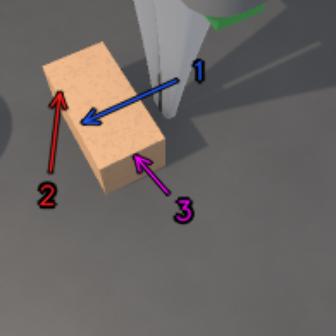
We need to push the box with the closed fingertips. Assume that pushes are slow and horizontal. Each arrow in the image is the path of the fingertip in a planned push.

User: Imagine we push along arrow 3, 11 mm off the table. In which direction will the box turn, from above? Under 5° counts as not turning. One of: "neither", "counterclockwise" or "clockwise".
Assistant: neither
